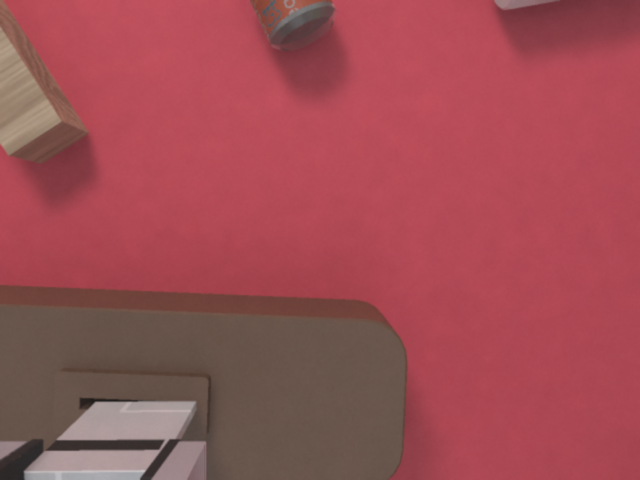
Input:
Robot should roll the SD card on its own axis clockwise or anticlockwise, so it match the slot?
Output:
clockwise

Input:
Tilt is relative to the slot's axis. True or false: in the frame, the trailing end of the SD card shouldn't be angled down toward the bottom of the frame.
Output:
True

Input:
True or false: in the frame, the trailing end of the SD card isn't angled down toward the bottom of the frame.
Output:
False

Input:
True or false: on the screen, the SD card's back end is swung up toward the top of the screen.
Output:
False

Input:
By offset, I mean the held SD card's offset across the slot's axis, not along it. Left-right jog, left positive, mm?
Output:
3.9 mm
